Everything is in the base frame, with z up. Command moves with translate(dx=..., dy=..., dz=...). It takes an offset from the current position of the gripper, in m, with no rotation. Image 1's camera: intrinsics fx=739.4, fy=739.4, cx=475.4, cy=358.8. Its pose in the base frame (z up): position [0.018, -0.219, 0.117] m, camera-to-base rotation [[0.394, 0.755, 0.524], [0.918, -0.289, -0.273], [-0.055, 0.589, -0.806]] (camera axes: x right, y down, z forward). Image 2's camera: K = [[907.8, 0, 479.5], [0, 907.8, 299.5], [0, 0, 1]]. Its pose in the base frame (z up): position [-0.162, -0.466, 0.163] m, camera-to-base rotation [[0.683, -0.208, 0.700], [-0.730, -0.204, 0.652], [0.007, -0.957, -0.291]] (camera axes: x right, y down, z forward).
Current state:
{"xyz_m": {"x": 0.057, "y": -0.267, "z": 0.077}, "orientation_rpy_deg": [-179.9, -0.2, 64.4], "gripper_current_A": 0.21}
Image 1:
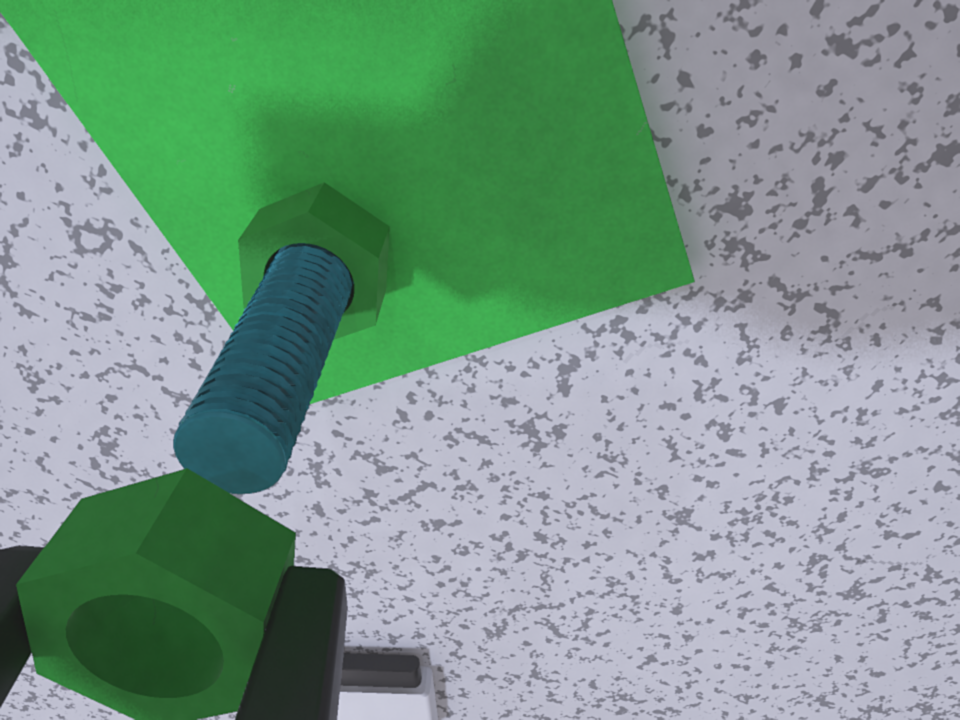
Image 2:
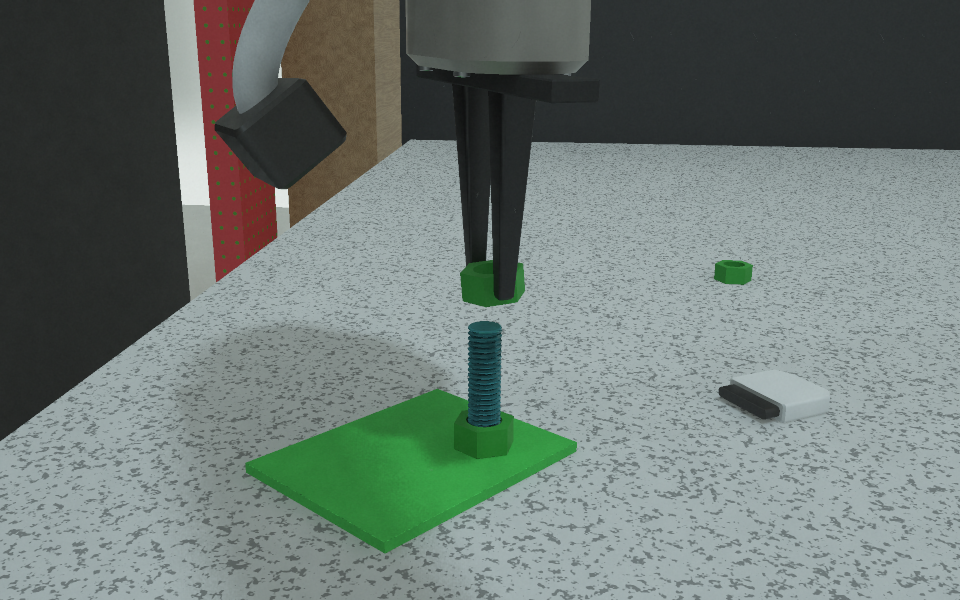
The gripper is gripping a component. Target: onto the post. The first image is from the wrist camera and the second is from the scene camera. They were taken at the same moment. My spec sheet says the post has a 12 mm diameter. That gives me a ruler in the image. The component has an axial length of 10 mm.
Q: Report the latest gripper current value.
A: 0.21 A

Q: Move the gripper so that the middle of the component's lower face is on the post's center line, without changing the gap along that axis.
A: translate(dx=-0.003, dy=0.002, dz=0.000)

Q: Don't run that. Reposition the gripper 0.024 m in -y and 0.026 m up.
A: translate(dx=0.000, dy=-0.024, dz=0.026)
